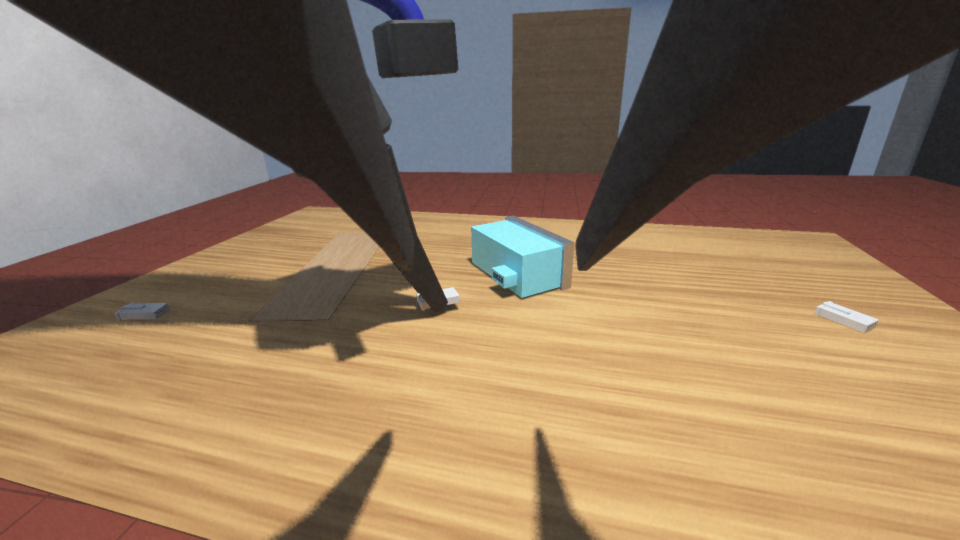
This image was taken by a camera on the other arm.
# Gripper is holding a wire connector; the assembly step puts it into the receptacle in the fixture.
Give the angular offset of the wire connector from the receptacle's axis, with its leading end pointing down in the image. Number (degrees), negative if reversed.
3.9
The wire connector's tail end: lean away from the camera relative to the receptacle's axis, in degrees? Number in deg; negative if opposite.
7.4
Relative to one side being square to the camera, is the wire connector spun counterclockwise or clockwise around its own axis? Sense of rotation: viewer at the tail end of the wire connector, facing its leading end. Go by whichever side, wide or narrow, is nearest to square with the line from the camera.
clockwise
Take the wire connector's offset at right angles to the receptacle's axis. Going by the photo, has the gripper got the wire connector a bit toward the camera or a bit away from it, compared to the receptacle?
A bit away from the camera, 3.0 mm.
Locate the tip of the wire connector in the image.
(456, 294)
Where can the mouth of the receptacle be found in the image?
(497, 278)
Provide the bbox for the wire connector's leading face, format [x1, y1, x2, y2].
[453, 287, 460, 302]
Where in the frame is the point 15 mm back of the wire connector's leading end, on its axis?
(434, 298)
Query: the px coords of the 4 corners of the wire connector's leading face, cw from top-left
(453, 287), (459, 295), (460, 302), (454, 293)
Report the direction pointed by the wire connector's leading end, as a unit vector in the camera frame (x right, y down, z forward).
[0.94, -0.16, 0.31]
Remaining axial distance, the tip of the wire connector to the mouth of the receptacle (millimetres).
30.8 mm
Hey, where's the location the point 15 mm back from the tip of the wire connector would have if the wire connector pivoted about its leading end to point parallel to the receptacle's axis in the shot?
(435, 300)
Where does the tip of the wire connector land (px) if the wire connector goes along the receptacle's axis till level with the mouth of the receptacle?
(497, 284)
